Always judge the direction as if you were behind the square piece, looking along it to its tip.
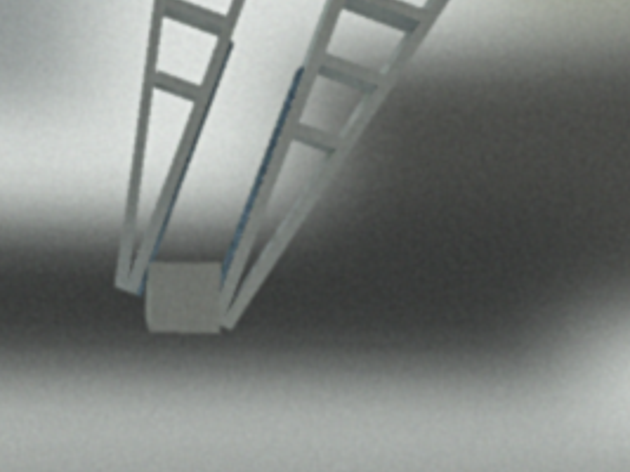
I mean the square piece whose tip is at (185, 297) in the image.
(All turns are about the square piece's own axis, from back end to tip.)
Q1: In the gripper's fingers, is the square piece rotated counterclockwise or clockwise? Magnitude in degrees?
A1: 20° clockwise
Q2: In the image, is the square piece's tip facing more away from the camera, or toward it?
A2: Toward
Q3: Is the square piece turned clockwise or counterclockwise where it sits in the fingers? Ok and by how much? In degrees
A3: 20° clockwise
